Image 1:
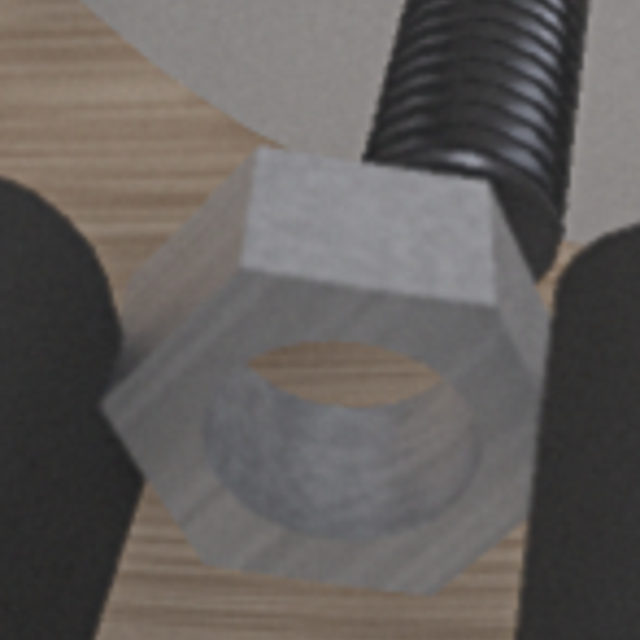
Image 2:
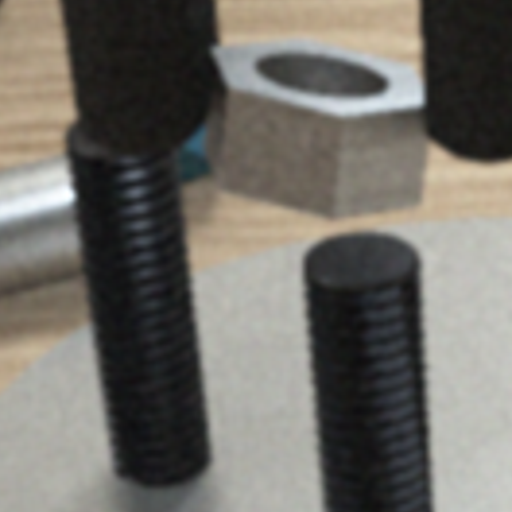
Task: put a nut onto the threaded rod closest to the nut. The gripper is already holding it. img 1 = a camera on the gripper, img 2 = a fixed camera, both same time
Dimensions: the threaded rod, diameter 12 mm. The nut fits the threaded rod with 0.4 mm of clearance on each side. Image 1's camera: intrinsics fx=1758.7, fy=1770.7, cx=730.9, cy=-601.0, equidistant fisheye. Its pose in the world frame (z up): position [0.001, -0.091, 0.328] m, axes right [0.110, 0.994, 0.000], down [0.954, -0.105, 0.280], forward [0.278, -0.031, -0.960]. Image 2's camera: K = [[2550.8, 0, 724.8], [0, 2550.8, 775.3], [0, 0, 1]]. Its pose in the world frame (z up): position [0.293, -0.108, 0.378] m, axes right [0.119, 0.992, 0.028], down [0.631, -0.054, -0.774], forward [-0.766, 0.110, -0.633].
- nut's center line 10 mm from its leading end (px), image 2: [322, 77]
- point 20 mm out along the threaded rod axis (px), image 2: [347, 62]

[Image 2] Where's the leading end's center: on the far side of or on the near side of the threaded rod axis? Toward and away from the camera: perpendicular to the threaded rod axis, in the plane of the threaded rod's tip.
far side

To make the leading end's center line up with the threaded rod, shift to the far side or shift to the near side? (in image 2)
near side
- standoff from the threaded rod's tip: 7.6 mm
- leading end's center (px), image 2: [311, 179]

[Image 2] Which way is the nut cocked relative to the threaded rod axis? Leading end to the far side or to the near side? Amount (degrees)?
6° to the near side

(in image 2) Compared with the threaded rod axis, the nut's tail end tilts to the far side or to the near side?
far side
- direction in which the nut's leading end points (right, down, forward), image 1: [-0.16, -0.15, 0.98]
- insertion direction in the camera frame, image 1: [0.00, -0.28, 0.96]
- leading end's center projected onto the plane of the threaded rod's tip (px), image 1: [371, 215]
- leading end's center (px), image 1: [347, 314]
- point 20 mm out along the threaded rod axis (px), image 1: [400, 522]

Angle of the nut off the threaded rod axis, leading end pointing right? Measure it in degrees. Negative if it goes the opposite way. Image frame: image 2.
-10
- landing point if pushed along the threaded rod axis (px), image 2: [317, 250]
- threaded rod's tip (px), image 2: [361, 257]
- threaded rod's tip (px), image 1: [453, 235]
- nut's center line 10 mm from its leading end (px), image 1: [341, 442]
